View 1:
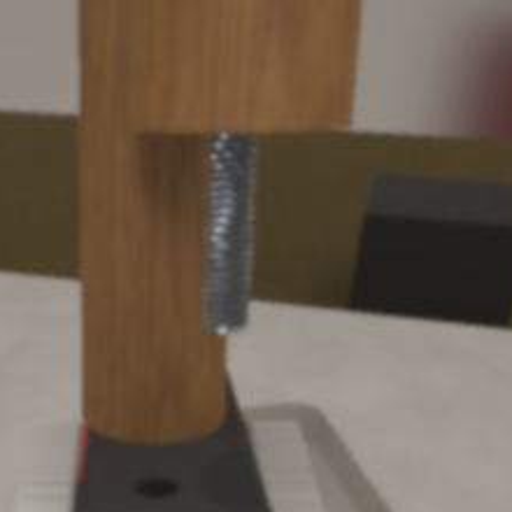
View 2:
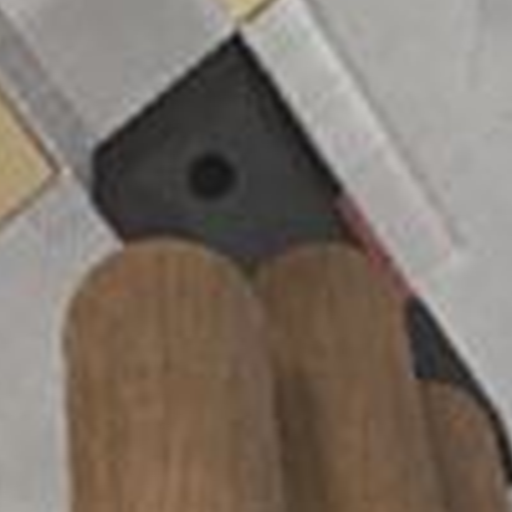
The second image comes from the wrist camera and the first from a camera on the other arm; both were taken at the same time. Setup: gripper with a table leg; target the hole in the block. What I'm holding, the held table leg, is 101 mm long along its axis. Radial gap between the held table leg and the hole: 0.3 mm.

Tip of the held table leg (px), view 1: (225, 327)
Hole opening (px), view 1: (156, 485)
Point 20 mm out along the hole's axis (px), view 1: (158, 349)
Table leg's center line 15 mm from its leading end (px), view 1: (230, 196)
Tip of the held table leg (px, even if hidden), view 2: (160, 273)
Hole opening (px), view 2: (210, 178)
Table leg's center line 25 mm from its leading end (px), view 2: (165, 353)
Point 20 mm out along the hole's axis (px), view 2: (215, 232)
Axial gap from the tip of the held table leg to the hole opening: 23.3 mm
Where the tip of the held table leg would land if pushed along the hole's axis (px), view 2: (158, 207)
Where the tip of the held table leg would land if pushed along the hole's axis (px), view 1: (215, 490)
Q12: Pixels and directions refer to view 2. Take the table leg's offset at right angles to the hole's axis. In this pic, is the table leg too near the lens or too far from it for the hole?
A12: Too far
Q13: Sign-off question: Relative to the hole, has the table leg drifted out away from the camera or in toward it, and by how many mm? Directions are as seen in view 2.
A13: Out away from the camera, 3.8 mm
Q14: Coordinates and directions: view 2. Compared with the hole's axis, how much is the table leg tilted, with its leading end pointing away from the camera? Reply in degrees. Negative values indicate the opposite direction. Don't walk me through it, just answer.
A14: +1
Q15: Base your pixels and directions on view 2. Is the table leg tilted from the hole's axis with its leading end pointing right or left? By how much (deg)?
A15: Left, 1°
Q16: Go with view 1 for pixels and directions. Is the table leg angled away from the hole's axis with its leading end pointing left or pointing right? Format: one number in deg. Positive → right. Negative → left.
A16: +1
